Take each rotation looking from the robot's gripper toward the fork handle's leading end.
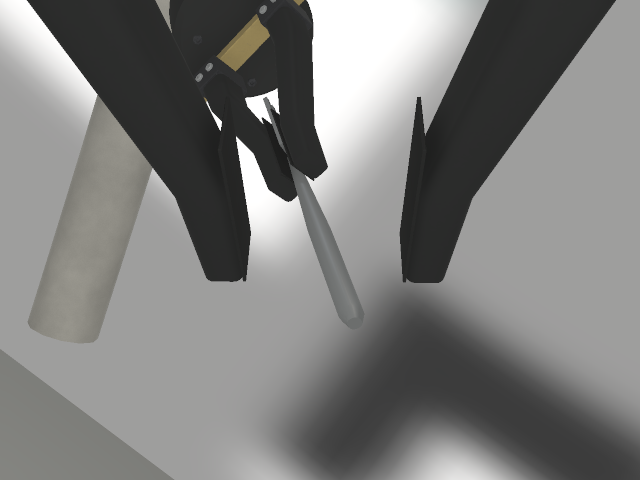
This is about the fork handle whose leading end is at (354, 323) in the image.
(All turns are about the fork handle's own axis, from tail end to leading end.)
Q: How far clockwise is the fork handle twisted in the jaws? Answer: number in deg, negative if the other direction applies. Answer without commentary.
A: -15
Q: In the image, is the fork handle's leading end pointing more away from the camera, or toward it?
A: Toward
